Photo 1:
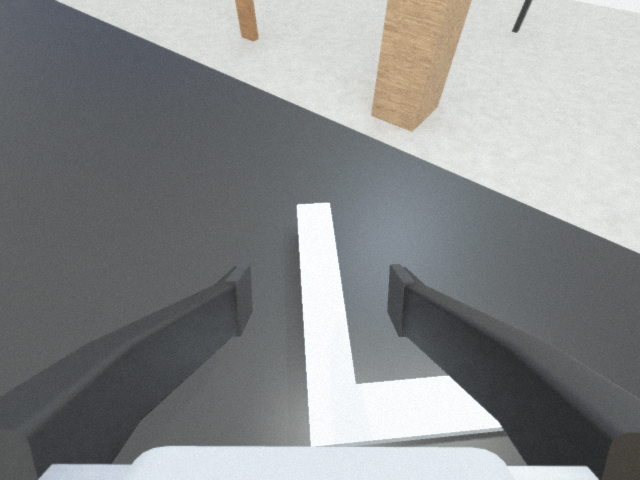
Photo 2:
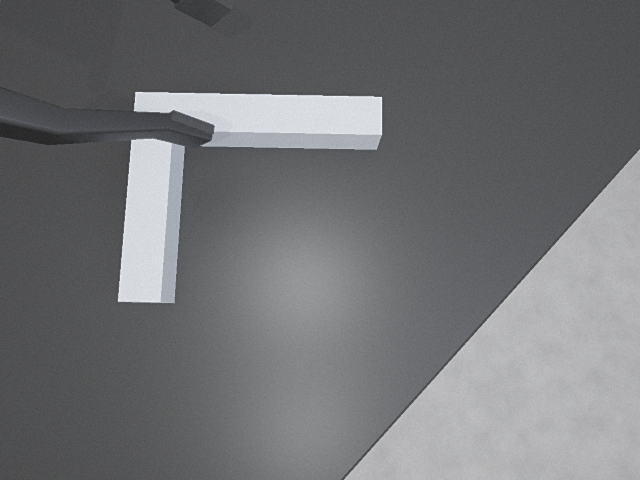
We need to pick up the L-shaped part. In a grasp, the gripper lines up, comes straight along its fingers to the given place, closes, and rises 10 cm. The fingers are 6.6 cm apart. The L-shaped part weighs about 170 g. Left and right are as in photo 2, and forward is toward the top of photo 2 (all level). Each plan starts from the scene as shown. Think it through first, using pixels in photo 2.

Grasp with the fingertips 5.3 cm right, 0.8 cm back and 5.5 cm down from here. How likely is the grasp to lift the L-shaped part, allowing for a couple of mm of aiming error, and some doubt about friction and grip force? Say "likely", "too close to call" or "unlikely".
Open fingertips: [304, 173] and [315, 79]
Their height above the table: 1.7 cm
Way in: clear.
The fingers overlap it by 3.0 cm from their tips.
Width at the pads: 2.7 cm
Once gripped, the pads press on it head-on.
Weight: about 170 g
Center of mass: [218, 160]
The pads can hold that.
Answer: likely

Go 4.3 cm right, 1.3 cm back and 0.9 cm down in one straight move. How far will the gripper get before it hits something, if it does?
Path of the gripper's tip: [213, 73] to [291, 103]
Height above the table: 7.3 cm to 6.4 cm
Nothing is in the way.
Answer: All the way

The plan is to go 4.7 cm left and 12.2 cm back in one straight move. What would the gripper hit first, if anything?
Path of the gripper's tip: [213, 73] to [114, 295]
Height above the table: 7.3 cm to 7.3 cm
Nothing is in the way.
Answer: Nothing

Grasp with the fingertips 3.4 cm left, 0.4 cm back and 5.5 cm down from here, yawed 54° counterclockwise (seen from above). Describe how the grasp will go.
Open fingertips: [145, 89] and [215, 152]
Their height above the table: 1.8 cm
Way in: clear.
The fingers overlap it by 3.0 cm from their tips.
Width at the pads: 5.4 cm
Once gripped, the pads press on it about 20° from head-on.
Weight: about 170 g
Center of mass: [218, 160]
The pads can hold that.
Answer: It's held firmly, and lifts cleanly.

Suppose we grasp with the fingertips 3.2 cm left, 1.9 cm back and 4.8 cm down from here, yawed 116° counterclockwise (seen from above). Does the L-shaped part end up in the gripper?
Open fingertips: [130, 154] and [228, 121]
Their height above the table: 2.5 cm
Way in: a finger hits the L-shaped part at [137, 186].
Answer: No

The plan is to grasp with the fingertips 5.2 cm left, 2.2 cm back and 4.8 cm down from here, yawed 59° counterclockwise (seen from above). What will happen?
Open fingertips: [108, 113] and [186, 172]
Their height above the table: 2.5 cm
Way in: a finger hits the L-shaped part at [164, 199].
Answer: A finger hits the L-shaped part on the way in.

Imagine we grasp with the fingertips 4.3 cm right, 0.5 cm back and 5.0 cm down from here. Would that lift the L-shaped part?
Open fingertips: [289, 166] and [301, 71]
Their height above the table: 2.3 cm
Way in: clear.
The fingers overlap it by 2.1 cm from their tips.
Width at the pads: 2.7 cm
Once gripped, the pads press on it head-on.
Weight: about 170 g
Center of mass: [218, 160]
The pads can hold that.
Answer: Yes.
